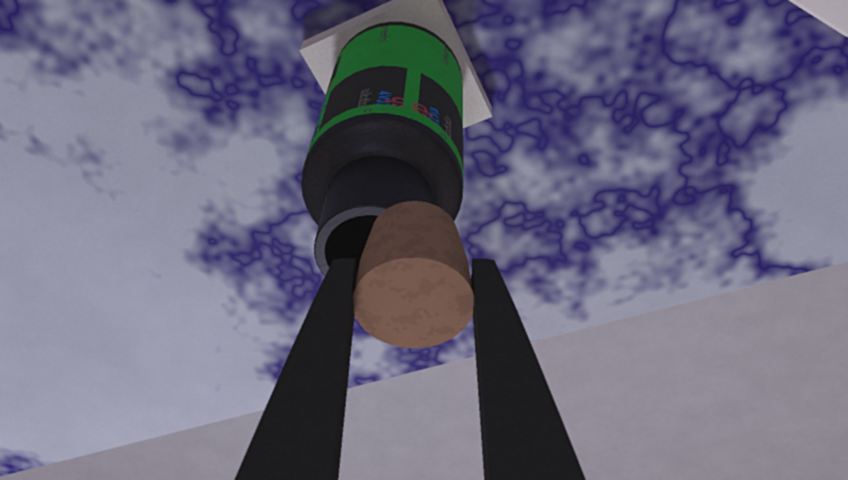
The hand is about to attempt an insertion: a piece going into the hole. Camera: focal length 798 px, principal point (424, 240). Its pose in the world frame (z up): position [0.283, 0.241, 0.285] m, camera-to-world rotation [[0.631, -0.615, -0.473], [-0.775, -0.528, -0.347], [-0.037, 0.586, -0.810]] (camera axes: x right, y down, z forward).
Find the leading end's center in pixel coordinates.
(414, 236)
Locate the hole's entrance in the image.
(372, 255)
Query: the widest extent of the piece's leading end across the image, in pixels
86 px
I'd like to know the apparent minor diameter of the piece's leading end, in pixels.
68 px
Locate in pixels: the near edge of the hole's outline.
(376, 215)
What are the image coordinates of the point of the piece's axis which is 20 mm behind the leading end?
(413, 290)
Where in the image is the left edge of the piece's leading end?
(371, 232)
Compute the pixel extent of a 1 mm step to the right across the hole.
3.8
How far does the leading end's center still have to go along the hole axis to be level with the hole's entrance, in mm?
11 mm
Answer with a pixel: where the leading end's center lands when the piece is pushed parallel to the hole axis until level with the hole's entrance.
(416, 210)
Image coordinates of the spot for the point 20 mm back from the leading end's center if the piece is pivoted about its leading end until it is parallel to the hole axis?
(410, 288)
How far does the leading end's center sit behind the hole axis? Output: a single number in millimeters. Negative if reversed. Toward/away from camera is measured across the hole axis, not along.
-16
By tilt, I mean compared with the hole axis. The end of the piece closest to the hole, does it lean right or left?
It leans left.
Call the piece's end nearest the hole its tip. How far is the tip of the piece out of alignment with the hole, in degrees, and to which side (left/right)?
2 degrees, left
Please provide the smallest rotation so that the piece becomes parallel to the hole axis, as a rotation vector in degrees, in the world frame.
[-3, 0, 0]
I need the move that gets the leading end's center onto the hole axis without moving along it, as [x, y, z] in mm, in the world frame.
[-18.7, 0.1, 0.0]
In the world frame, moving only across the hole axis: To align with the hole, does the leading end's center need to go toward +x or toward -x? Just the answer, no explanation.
-x
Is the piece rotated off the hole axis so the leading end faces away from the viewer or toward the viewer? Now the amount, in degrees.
Toward, 2°
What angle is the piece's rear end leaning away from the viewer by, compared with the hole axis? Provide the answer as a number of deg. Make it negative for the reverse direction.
2
